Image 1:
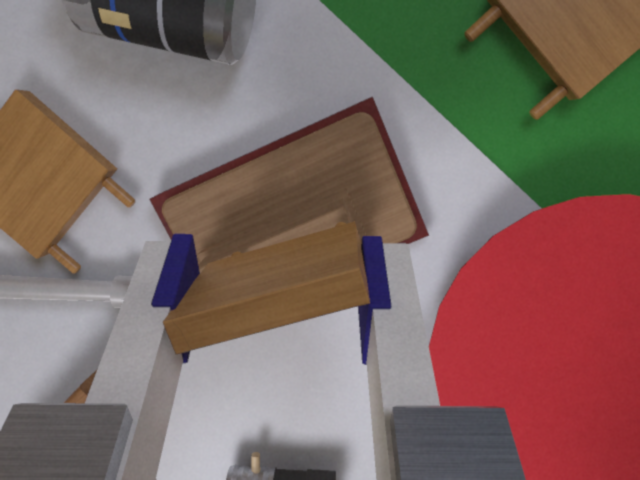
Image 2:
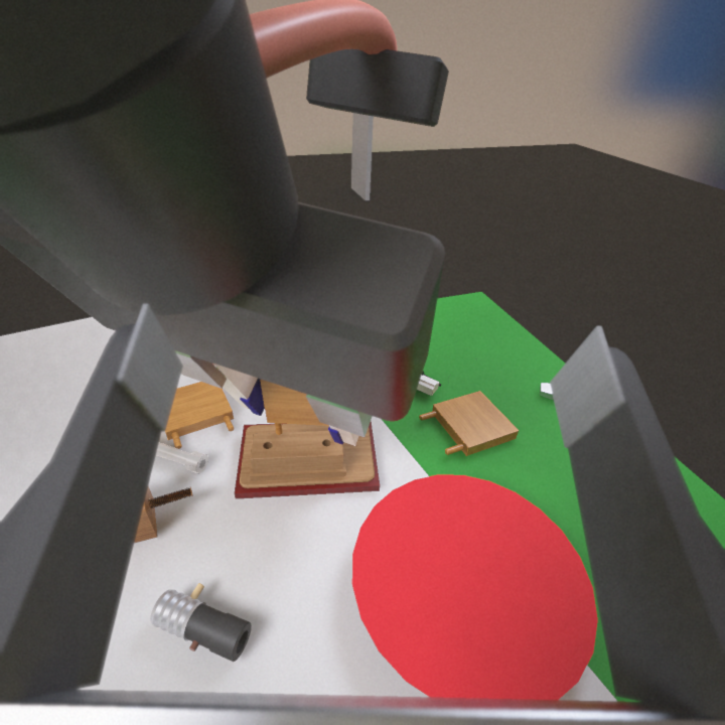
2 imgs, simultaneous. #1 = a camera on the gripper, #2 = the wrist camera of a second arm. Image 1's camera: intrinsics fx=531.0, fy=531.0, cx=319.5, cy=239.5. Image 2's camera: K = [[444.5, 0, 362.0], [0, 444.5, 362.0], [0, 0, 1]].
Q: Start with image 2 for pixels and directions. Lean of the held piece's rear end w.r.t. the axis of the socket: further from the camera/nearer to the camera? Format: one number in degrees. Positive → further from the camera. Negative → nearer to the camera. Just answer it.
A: 0
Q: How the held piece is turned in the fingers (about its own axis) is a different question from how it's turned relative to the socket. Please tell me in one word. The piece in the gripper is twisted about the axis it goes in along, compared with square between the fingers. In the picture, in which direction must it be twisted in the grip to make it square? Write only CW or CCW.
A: CW
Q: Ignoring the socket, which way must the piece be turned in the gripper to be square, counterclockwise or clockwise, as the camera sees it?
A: It must be turned clockwise in the gripper.
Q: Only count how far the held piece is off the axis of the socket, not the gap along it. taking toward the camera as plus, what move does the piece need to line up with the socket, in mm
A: +5.6 mm
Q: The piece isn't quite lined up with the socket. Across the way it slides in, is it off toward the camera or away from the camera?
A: away
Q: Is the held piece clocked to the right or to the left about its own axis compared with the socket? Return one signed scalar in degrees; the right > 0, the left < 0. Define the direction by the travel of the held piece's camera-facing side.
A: -7
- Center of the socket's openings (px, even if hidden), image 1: [279, 264]
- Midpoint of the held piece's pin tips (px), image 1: [289, 242]
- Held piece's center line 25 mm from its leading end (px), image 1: [280, 266]
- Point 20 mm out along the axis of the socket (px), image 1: [272, 285]
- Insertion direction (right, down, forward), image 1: [0.03, -0.27, 0.96]
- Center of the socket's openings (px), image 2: [297, 443]
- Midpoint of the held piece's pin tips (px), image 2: [307, 434]
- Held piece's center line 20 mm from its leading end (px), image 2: [306, 412]
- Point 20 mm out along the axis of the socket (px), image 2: [295, 422]
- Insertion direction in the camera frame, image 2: [-0.05, 0.75, 0.67]
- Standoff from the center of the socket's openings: 1.6 mm
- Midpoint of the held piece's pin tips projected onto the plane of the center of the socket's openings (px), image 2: [308, 435]
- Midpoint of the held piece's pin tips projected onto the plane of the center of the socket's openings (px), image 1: [289, 241]
